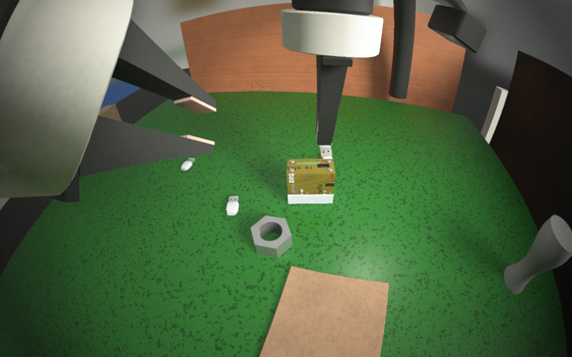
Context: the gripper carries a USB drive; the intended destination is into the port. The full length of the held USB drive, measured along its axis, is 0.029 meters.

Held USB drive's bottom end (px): (326, 155)
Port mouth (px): (323, 165)
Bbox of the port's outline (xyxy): [317, 164, 329, 167]
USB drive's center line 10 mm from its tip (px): (325, 147)
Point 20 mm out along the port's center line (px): (324, 151)
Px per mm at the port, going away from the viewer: 0.5
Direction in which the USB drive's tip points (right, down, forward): [0.21, 0.89, 0.40]
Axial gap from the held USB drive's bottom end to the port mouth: 16 mm
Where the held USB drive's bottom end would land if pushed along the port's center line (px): (325, 167)
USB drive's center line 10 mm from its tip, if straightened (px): (327, 148)

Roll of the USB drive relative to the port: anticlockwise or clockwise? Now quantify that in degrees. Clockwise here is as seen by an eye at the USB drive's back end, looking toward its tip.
Hard to tell from this view: somewhere between 14° clockwise and 23° anticlockwise. A closer look or another angle would help.

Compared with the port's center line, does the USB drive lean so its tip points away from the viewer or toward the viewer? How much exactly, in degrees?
Can't tell exactly from this view: probably between 25° toward and 4° away. A closer look or another angle would help.

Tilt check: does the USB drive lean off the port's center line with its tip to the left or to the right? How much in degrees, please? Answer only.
Right, 12°

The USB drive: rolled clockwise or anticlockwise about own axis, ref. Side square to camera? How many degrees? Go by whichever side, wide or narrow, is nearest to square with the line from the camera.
Can't tell exactly from this view: probably between 5° clockwise and 32° anticlockwise. A closer look or another angle would help.
